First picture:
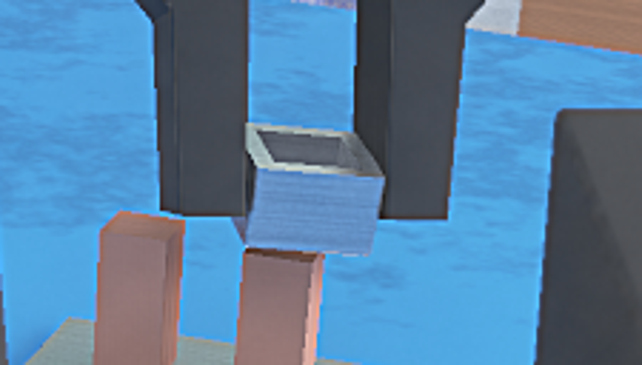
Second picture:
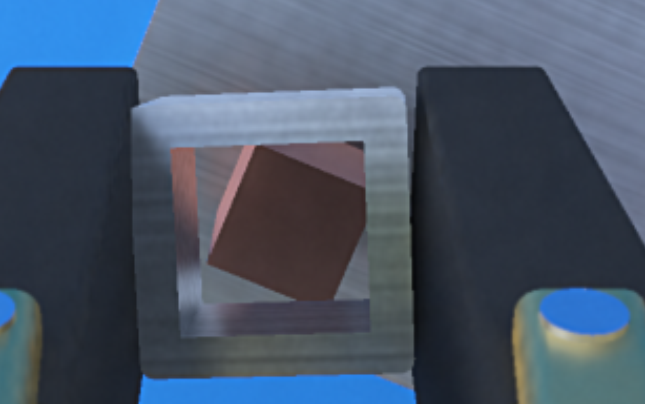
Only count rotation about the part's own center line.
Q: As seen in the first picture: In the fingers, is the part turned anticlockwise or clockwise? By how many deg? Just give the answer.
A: anticlockwise, 2.5°

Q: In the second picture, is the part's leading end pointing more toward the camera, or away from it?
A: away

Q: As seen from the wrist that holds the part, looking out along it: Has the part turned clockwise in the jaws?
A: no

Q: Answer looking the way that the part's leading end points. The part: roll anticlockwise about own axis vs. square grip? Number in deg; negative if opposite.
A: 2.5

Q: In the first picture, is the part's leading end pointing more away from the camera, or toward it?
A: away

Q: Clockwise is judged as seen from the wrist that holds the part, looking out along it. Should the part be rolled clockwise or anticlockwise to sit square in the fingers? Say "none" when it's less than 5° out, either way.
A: none
